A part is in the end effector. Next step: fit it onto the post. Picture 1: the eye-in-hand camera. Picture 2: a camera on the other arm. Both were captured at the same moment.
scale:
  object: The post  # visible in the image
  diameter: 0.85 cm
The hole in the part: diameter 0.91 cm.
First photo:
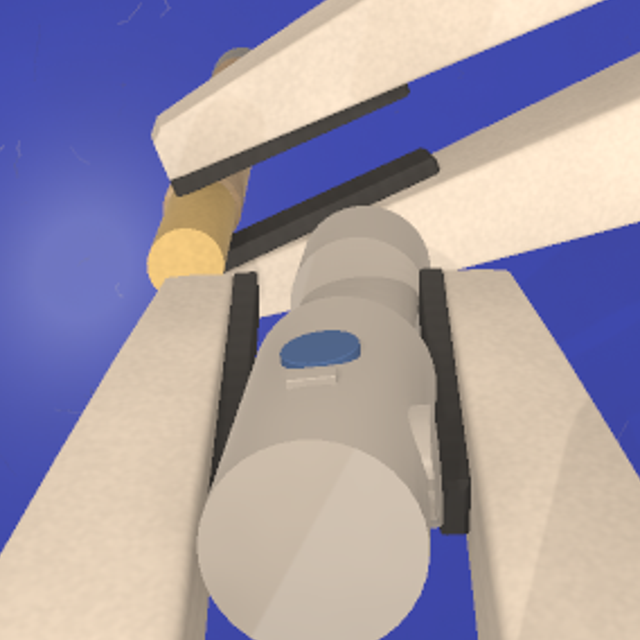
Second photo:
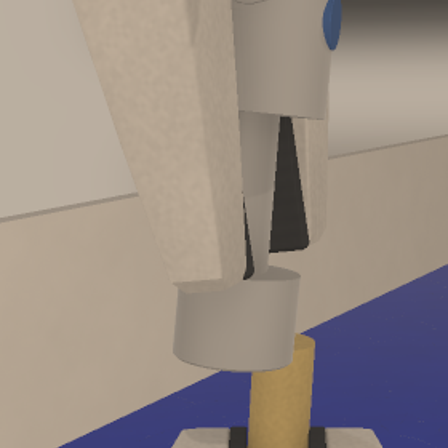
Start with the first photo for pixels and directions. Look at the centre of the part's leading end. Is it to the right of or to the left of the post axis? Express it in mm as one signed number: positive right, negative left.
+20

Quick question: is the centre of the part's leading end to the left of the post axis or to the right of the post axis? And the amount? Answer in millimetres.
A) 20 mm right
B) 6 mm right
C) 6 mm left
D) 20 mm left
A

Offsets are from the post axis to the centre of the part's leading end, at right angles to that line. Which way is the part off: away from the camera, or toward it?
toward

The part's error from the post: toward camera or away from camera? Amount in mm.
Toward camera, 3 mm.

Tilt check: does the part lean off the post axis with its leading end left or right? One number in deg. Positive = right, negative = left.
+5

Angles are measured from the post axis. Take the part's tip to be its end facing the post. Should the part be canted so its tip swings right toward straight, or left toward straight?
Left
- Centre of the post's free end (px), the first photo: [185, 265]
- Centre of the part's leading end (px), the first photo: [366, 267]
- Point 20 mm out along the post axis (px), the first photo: [163, 340]
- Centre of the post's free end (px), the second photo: [284, 340]
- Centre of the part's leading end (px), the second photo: [232, 357]
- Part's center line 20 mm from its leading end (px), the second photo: [248, 187]
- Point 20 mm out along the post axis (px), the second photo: [293, 197]
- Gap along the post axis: 4 mm
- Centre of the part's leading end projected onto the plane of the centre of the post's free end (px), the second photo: [231, 385]
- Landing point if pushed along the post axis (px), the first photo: [365, 255]

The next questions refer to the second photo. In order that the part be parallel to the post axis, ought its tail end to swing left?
Yes

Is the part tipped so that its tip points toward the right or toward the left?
Its tip points toward the left.
